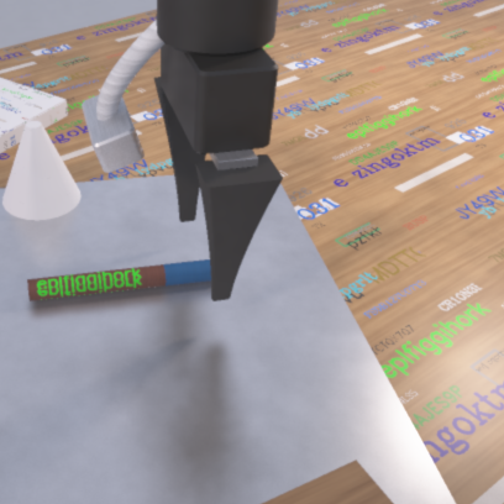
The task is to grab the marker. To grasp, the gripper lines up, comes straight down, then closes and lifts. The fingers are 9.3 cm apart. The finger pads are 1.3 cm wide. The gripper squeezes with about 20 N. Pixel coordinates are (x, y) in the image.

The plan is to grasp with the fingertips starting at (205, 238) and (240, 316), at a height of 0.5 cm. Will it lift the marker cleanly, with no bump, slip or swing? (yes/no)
yes
